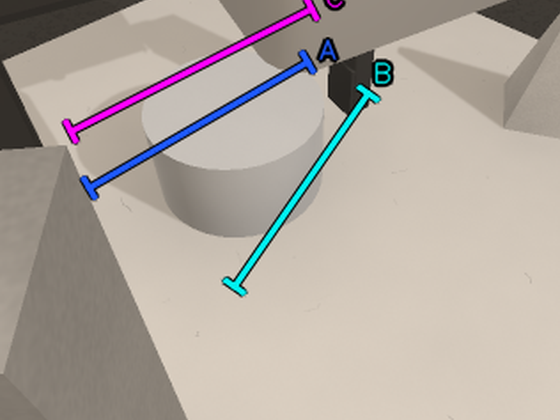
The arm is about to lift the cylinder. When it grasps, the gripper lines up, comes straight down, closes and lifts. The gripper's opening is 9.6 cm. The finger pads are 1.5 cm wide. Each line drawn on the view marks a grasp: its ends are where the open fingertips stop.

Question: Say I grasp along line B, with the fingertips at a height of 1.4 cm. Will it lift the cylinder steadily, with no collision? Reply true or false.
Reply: false
